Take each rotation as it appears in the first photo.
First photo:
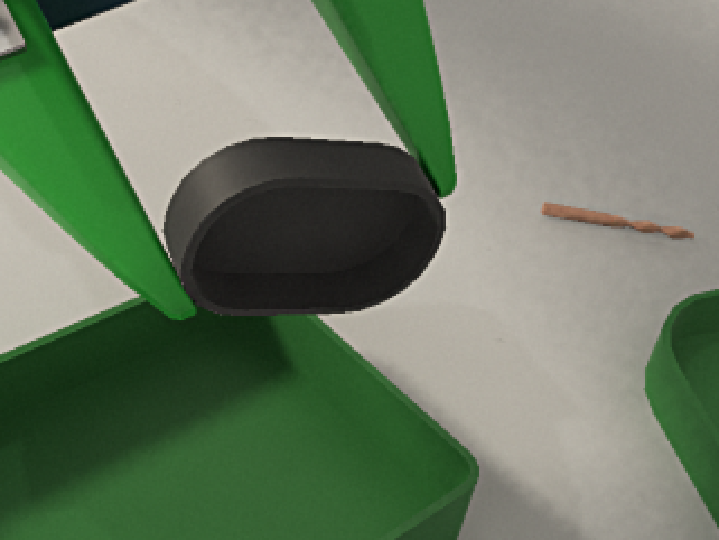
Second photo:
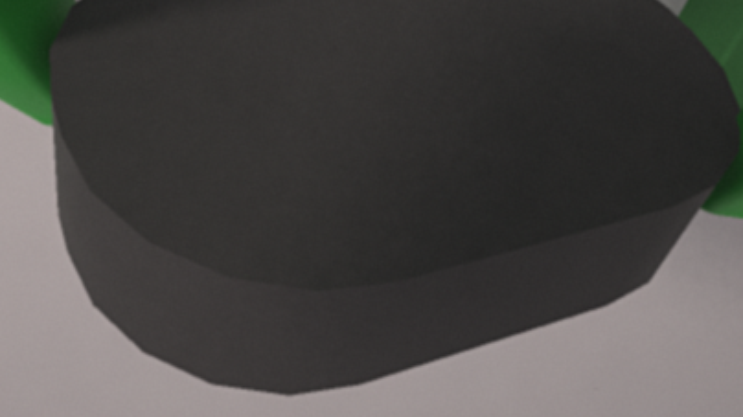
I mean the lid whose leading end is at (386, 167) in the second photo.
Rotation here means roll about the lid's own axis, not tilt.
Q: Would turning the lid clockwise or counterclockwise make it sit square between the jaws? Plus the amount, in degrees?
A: 30° counterclockwise
